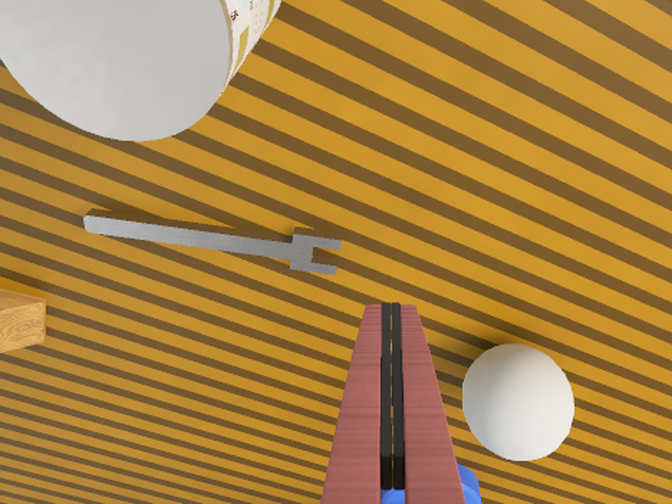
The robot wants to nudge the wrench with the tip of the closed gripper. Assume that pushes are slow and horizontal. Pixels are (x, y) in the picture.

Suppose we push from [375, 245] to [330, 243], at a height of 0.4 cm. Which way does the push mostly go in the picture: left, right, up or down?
left

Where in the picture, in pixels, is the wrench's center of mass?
[227, 239]

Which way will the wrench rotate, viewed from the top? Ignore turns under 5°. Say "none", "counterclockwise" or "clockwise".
none
